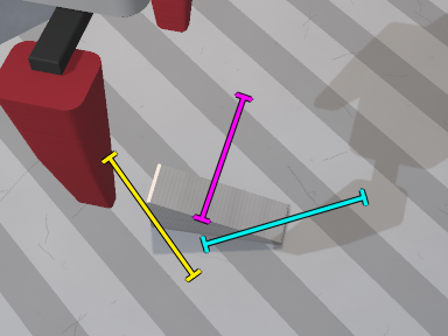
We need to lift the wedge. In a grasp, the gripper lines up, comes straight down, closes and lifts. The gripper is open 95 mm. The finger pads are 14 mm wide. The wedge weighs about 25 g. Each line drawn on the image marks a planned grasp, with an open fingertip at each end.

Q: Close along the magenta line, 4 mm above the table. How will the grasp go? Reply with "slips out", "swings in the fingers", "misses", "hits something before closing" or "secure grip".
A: hits something before closing
